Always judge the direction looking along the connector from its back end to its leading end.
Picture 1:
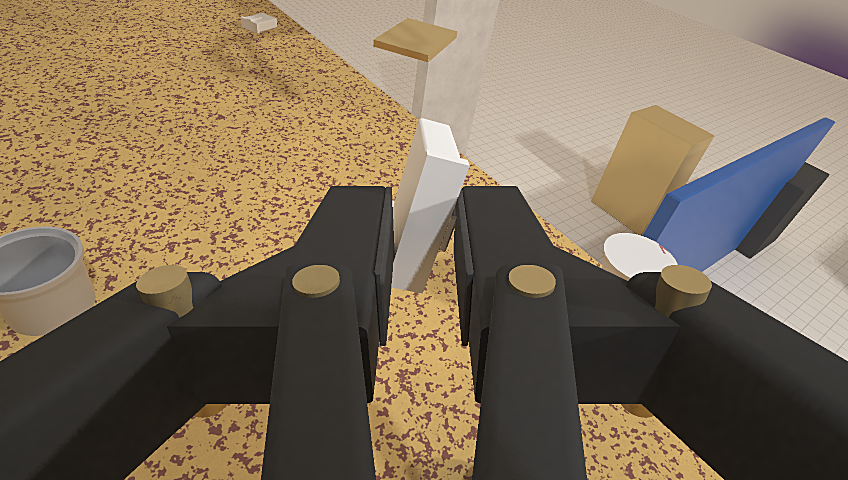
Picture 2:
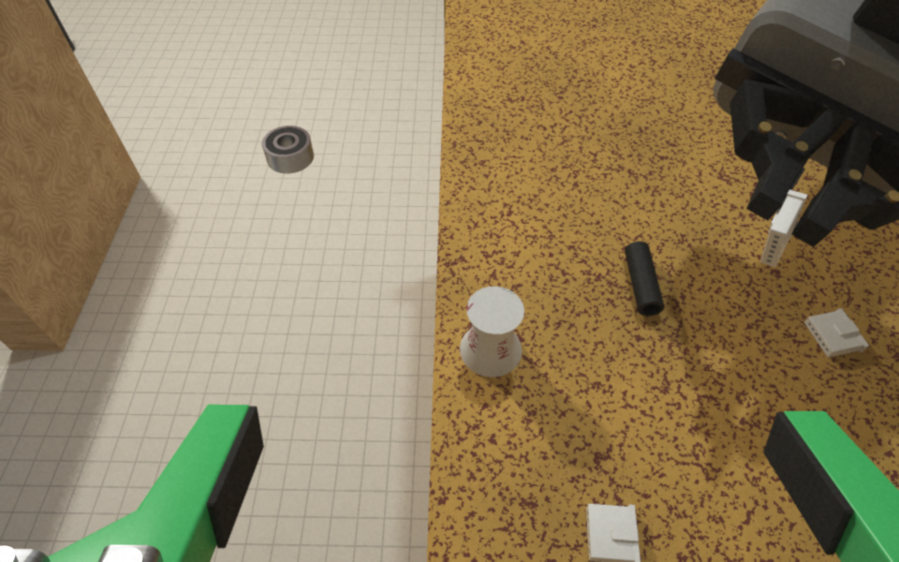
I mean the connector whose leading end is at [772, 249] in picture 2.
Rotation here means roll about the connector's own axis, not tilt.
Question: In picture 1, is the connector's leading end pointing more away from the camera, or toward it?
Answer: Away
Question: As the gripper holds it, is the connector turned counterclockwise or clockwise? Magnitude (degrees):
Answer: 17° clockwise
